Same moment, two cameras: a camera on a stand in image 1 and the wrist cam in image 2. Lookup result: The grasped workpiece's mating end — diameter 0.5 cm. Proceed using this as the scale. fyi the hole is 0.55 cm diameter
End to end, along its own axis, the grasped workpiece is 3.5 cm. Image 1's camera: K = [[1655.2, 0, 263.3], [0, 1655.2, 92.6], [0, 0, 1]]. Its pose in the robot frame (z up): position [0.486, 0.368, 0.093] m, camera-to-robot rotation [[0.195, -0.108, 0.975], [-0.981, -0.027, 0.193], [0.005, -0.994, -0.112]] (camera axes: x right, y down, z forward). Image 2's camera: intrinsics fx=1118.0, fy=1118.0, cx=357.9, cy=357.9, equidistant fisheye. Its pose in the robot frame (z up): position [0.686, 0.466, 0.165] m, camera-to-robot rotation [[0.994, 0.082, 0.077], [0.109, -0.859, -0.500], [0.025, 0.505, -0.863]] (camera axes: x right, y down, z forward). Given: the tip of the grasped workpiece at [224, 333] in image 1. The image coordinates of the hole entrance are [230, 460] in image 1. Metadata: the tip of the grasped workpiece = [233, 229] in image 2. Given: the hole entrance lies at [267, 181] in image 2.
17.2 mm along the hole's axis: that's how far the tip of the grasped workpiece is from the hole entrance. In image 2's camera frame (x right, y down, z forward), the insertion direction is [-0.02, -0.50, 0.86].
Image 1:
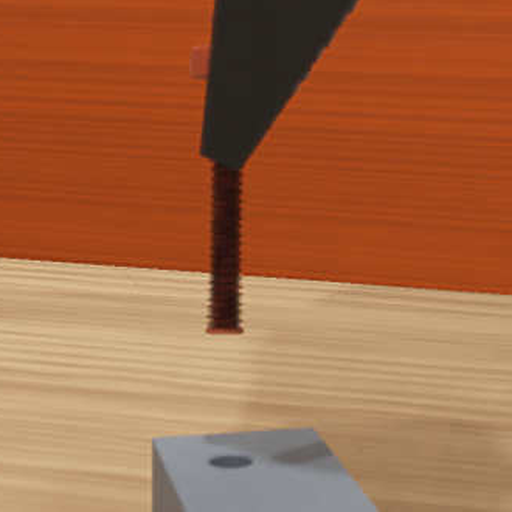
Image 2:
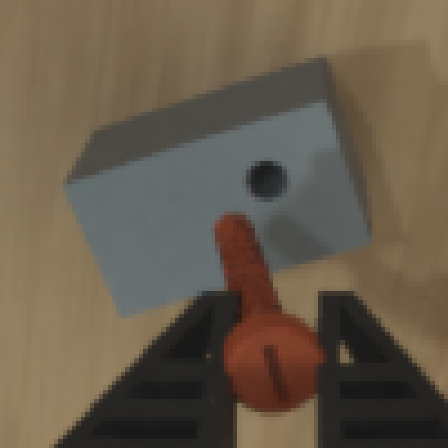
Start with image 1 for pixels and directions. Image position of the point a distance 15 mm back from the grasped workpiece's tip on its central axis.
[226, 210]
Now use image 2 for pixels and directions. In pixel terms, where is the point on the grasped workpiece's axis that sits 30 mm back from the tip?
[269, 347]
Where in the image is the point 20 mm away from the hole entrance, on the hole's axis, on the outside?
[259, 242]
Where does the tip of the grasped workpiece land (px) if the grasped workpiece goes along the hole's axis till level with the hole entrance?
[243, 178]
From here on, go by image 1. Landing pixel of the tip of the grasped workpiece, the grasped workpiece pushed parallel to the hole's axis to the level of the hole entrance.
[224, 468]
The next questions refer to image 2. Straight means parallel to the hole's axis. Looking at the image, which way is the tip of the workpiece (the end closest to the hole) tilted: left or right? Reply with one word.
left
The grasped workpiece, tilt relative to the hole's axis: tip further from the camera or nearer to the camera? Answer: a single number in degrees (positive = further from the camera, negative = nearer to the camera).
2.6
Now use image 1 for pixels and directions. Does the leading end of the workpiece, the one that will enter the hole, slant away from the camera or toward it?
toward
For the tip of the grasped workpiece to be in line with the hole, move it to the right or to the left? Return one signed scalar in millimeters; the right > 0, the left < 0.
1
